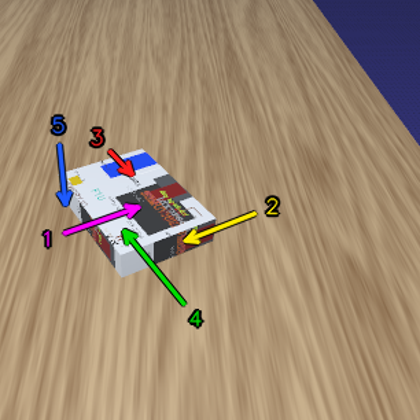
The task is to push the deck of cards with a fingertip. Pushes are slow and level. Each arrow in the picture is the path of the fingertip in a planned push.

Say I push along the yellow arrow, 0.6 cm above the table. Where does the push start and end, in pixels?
From (254, 213) to (185, 240)

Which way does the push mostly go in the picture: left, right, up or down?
left

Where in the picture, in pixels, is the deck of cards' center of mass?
(133, 206)

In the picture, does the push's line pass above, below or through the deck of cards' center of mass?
Below it

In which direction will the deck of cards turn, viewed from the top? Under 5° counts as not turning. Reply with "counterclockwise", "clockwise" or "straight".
clockwise
